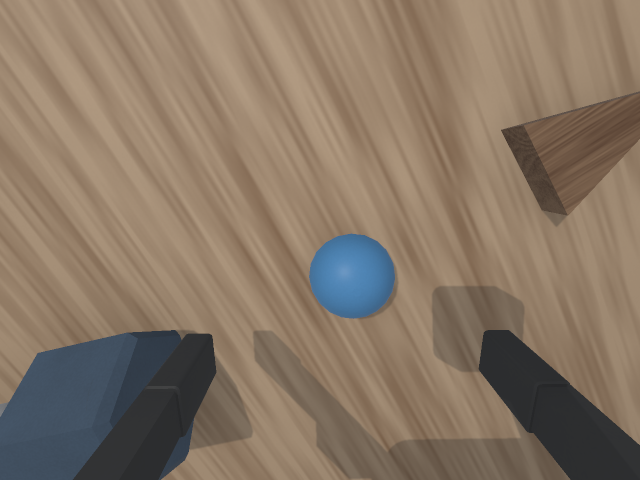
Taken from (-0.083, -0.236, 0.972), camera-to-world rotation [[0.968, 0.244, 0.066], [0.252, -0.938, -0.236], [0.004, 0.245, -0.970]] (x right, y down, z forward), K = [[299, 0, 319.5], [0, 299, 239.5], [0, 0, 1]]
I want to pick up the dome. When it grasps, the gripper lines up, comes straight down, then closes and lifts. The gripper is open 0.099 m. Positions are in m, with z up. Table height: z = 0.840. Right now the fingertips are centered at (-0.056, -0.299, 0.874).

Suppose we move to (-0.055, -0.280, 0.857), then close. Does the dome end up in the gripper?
No
